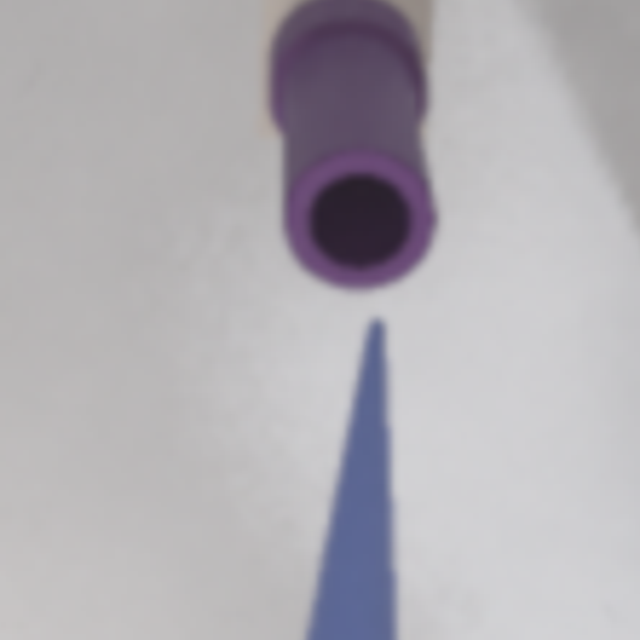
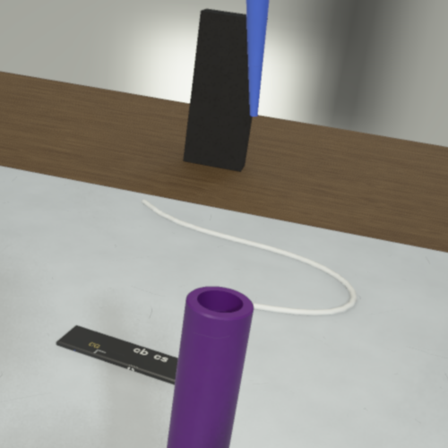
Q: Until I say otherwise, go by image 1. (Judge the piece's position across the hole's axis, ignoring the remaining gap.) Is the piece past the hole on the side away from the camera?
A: No

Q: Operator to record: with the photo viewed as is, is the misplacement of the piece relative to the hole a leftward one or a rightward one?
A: Rightward

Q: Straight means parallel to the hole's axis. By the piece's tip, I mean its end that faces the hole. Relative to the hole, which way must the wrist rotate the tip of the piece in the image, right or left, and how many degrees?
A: Left, 5.1 degrees

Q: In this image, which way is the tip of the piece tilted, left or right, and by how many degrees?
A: Right, 5.1 degrees

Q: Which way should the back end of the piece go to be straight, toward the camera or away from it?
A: Toward the camera, by 12.3°.
